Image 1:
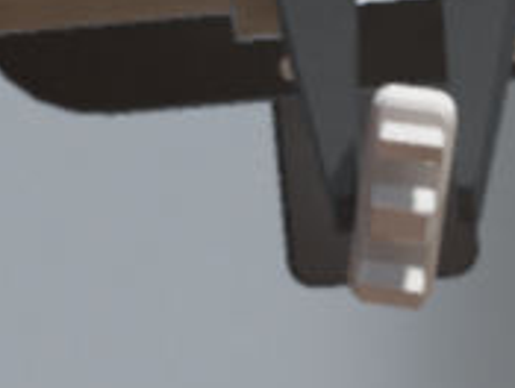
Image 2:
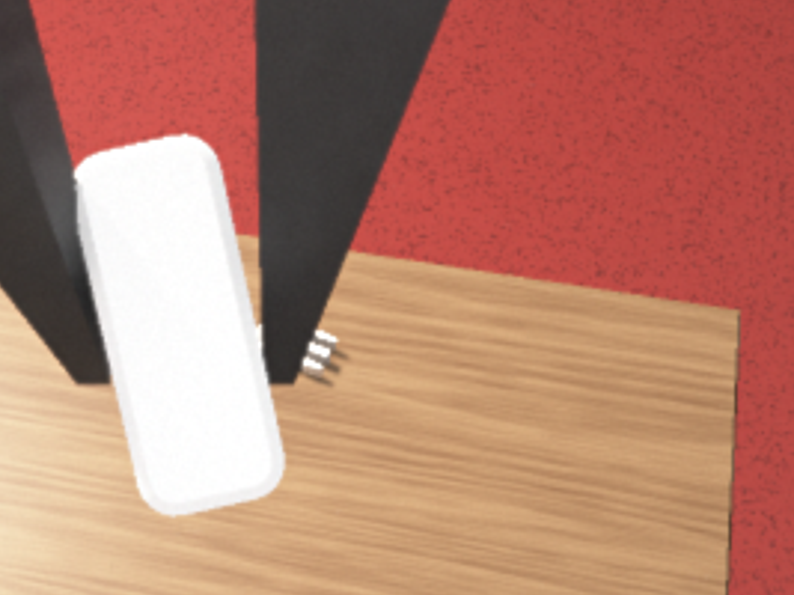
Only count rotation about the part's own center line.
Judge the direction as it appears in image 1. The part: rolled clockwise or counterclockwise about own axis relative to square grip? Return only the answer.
clockwise

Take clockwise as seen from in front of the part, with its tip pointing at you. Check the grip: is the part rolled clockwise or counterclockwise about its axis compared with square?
clockwise

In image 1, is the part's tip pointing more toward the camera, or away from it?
toward
